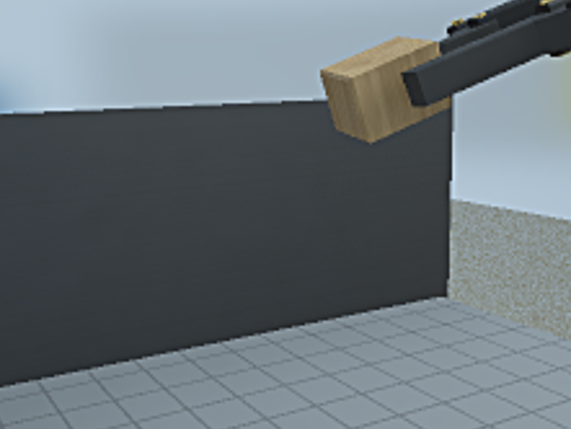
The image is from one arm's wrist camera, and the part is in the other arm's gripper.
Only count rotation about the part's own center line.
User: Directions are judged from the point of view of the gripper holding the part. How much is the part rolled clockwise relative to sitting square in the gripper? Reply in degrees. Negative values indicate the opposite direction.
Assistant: -10
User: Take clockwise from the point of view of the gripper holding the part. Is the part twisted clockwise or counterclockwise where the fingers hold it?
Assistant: counterclockwise
